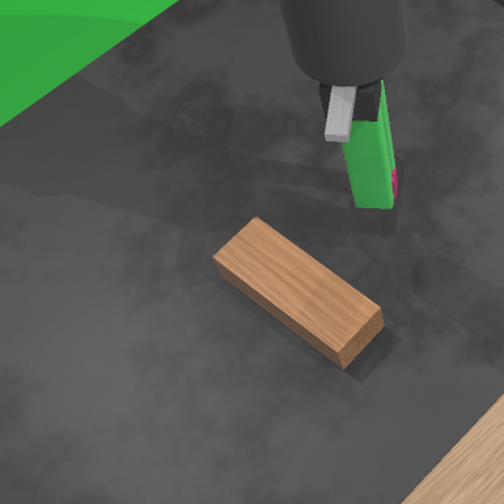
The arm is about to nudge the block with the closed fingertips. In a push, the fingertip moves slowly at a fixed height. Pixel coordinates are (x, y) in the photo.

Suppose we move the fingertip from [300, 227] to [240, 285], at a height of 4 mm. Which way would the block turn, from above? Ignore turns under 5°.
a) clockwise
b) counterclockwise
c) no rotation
b
